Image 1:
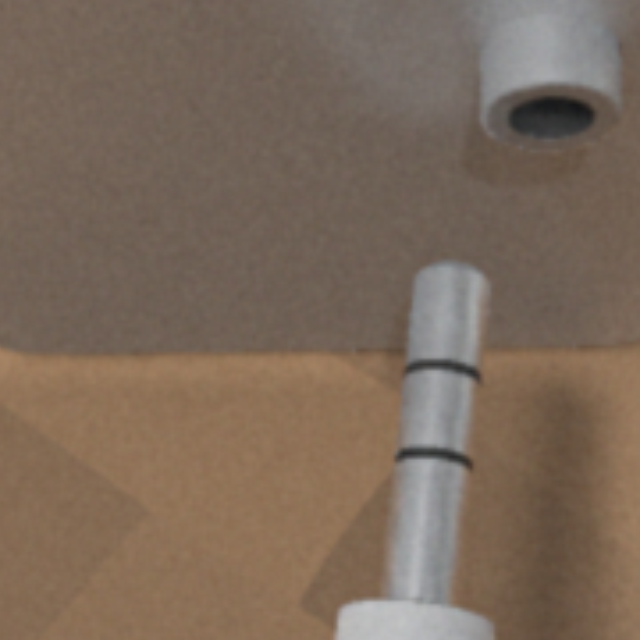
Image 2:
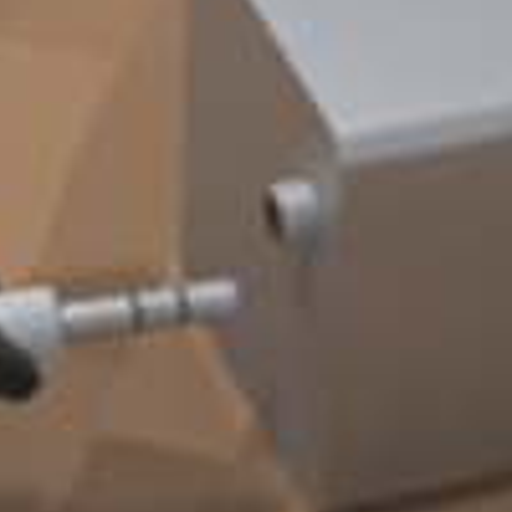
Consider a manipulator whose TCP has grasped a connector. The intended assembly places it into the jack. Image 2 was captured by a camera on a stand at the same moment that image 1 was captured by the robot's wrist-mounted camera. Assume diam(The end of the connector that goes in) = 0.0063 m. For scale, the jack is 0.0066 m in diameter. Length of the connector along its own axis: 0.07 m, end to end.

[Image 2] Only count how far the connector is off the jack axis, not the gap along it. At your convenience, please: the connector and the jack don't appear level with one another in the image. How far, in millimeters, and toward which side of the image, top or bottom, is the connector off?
Toward the bottom, 11.0 mm
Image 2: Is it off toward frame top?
No
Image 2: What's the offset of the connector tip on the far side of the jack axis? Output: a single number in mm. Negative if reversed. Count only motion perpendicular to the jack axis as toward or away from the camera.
19.7
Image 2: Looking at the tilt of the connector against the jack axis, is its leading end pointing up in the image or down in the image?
Down
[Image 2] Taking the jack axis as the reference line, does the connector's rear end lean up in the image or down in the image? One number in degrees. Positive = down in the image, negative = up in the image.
-3
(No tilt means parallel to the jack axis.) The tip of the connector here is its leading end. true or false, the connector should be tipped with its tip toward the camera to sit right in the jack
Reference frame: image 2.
false
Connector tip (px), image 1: [454, 272]
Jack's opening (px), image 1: [551, 117]
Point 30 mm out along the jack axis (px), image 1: [561, 503]
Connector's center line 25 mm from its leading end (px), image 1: [423, 560]
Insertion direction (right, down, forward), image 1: [0.00, -0.94, 0.33]
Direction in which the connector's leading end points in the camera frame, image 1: [0.11, -0.95, 0.31]
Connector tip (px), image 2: [237, 296]
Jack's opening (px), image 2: [274, 218]
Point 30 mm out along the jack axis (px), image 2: [91, 255]
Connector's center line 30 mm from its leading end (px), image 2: [54, 325]
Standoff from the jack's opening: 2.6 mm
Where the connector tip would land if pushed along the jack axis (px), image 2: [252, 293]
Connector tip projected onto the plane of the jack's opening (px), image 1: [453, 244]
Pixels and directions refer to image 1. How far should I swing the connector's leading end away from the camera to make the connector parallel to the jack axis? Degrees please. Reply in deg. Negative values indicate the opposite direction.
1
